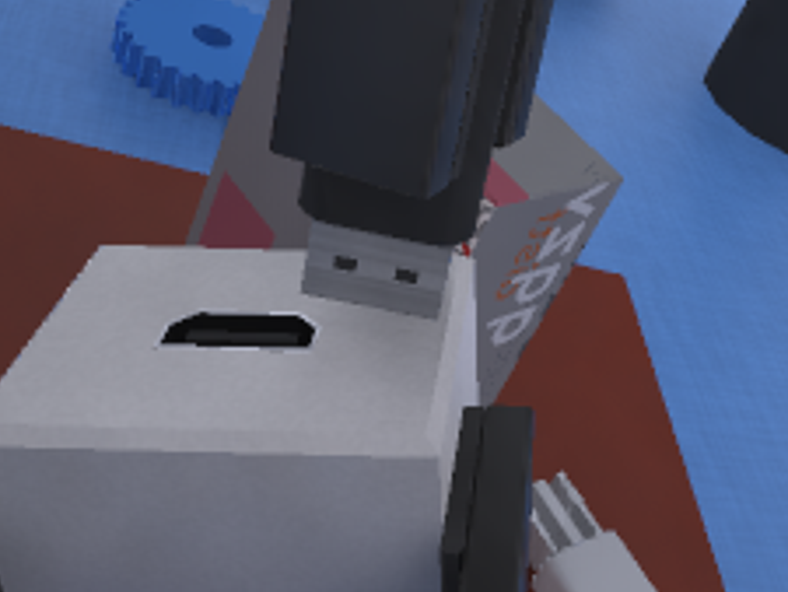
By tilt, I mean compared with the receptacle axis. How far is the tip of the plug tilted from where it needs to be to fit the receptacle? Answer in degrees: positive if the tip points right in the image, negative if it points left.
-14°
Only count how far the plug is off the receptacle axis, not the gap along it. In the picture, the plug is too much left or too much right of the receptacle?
Too much right
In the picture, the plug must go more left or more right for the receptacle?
More left
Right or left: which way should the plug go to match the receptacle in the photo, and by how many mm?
Left, 13.2 mm
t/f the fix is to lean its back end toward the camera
true
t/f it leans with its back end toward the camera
false
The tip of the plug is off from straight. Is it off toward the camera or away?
toward
